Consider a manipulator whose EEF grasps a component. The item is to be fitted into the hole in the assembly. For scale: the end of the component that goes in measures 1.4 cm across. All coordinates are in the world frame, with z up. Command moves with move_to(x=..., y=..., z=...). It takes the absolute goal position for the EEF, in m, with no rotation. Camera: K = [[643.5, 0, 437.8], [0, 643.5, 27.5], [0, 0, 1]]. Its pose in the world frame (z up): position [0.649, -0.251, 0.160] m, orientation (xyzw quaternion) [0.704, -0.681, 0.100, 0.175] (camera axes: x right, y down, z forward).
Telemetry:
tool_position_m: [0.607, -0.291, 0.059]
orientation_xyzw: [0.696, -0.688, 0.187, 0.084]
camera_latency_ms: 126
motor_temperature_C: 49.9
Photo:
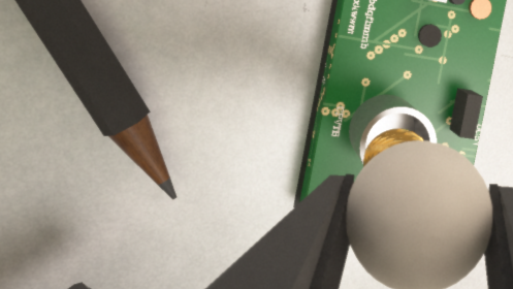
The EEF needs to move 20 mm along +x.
move_to(x=0.627, y=-0.291, z=0.059)
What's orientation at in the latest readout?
[0.696, -0.688, 0.187, 0.084]
